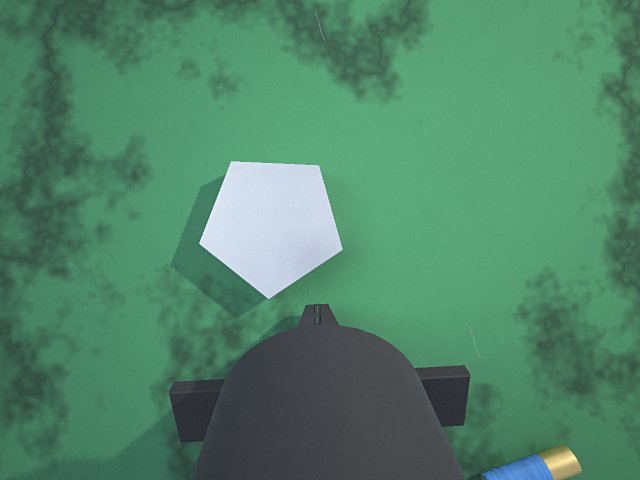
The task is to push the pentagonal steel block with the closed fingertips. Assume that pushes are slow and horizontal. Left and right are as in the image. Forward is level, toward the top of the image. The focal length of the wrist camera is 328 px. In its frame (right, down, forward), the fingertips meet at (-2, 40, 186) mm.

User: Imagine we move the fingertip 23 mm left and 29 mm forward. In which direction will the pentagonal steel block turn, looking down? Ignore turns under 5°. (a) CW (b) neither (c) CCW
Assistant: a
